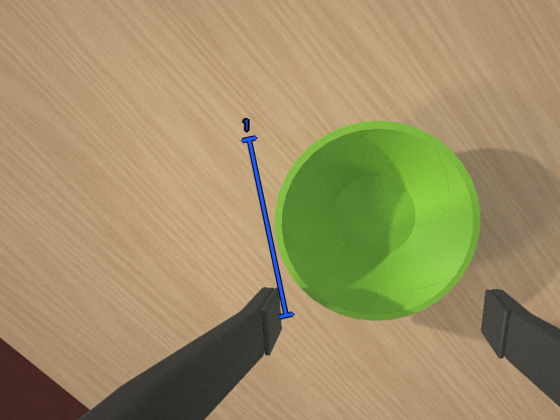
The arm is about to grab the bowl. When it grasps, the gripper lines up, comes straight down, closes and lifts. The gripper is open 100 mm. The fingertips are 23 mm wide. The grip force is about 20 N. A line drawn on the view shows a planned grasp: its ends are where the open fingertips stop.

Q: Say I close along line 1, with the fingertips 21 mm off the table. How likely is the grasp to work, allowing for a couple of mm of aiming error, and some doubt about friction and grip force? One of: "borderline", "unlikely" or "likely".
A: unlikely
